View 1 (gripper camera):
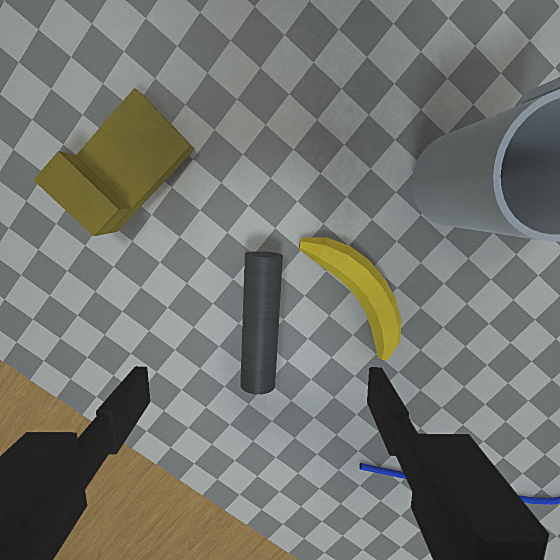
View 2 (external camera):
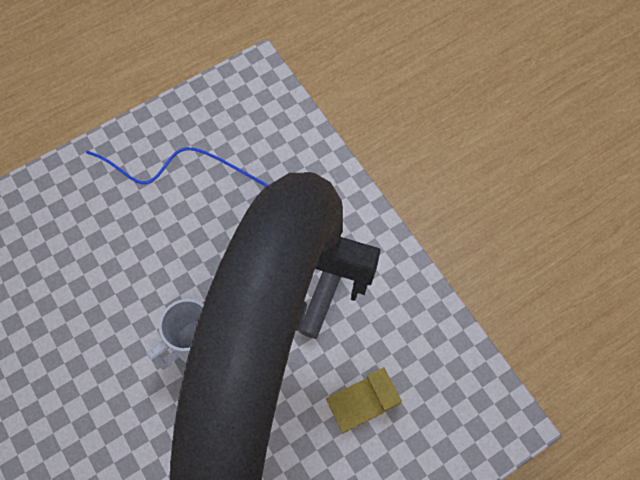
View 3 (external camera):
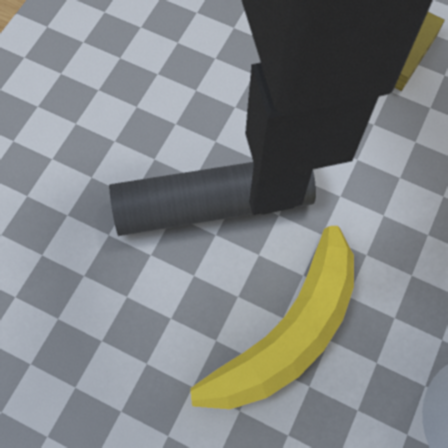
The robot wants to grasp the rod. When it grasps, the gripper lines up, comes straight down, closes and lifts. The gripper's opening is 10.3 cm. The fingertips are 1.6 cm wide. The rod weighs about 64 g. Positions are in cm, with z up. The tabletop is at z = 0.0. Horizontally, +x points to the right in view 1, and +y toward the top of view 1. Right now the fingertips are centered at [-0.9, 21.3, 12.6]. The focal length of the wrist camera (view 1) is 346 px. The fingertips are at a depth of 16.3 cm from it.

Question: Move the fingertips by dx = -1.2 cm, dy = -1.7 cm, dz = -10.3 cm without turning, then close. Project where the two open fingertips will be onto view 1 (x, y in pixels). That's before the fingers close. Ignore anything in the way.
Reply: [184, 335] and [317, 336]

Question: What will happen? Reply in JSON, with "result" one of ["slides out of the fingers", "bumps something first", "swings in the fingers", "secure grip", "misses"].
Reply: {"result": "slides out of the fingers"}

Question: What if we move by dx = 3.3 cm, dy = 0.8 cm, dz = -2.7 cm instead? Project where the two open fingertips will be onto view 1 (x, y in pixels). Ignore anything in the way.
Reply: [226, 344] and [416, 345]

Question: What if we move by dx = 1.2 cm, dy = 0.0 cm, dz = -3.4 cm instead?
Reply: [192, 353] and [373, 354]
